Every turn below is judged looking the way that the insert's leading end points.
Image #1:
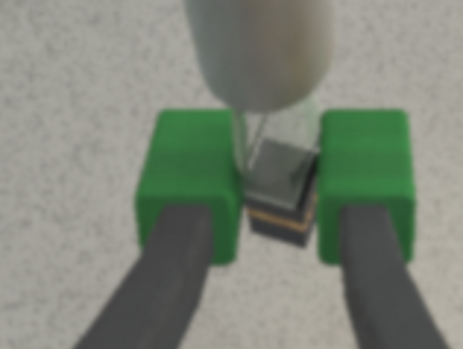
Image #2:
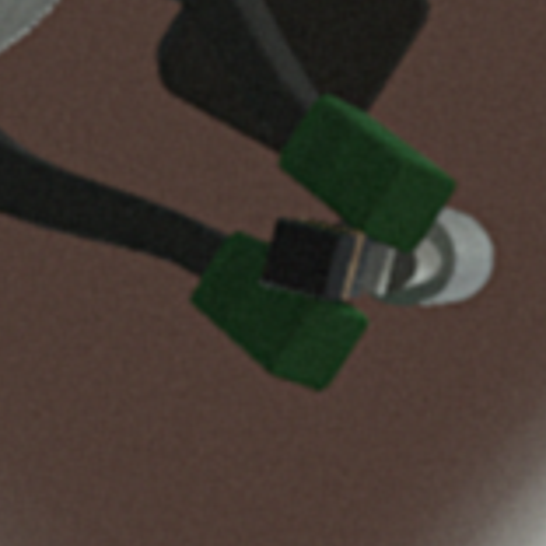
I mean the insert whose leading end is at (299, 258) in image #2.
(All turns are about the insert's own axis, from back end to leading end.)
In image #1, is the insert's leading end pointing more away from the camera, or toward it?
Away
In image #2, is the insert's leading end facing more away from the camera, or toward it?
Toward
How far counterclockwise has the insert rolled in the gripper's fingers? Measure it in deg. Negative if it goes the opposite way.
-18
